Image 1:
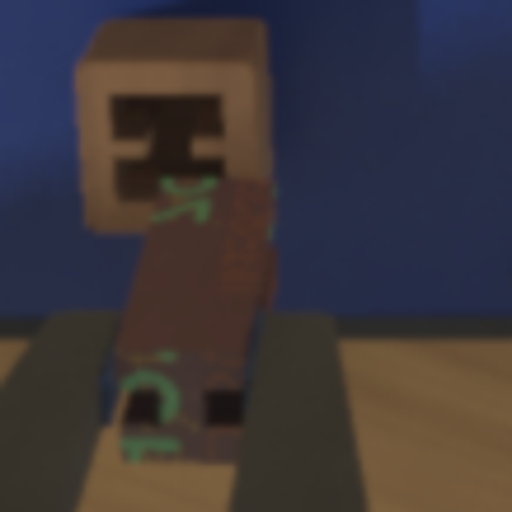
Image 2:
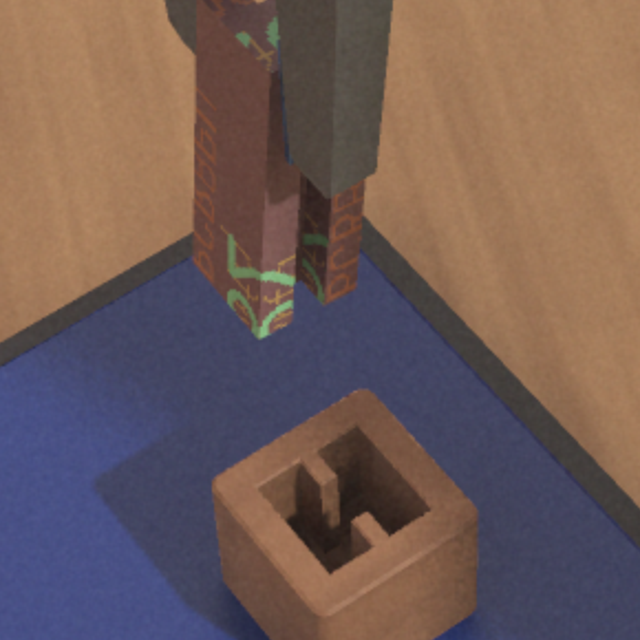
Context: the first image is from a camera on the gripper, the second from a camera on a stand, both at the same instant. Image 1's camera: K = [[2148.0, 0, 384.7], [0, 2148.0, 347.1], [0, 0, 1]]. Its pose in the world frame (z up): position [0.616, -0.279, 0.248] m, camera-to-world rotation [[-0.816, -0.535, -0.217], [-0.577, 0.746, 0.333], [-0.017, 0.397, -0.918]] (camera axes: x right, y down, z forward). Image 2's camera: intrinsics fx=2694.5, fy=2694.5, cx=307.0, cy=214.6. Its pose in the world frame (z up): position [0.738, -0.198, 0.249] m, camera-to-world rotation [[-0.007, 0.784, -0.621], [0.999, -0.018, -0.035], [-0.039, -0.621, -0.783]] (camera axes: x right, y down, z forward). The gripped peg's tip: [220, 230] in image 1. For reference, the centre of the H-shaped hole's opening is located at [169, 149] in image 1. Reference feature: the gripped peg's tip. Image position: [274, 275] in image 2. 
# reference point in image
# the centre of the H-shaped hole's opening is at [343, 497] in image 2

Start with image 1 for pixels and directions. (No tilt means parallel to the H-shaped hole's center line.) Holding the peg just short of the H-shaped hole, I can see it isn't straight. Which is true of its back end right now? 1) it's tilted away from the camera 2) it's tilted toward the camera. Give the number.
1

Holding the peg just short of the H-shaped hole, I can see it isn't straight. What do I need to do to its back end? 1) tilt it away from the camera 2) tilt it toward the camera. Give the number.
2

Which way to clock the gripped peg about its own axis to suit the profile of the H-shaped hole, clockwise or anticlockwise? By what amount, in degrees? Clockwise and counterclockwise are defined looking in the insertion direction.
1° anticlockwise

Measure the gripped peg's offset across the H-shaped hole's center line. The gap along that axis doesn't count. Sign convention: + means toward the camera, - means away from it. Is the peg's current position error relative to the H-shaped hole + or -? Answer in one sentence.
The error is +.

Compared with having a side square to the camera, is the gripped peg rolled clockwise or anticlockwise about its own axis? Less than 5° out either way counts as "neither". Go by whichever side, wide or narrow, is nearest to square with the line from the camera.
Anticlockwise
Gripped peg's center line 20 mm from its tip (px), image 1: [199, 327]
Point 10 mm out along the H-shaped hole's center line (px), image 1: [158, 179]
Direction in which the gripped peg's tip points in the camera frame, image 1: [0.02, -0.48, 0.88]
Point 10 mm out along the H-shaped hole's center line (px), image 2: [340, 440]
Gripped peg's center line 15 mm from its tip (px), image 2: [279, 165]
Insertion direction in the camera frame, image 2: [0.04, 0.62, 0.78]
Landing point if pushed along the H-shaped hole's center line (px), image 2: [288, 446]
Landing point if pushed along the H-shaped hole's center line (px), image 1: [243, 140]

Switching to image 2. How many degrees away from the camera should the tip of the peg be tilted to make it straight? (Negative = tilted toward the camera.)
2°
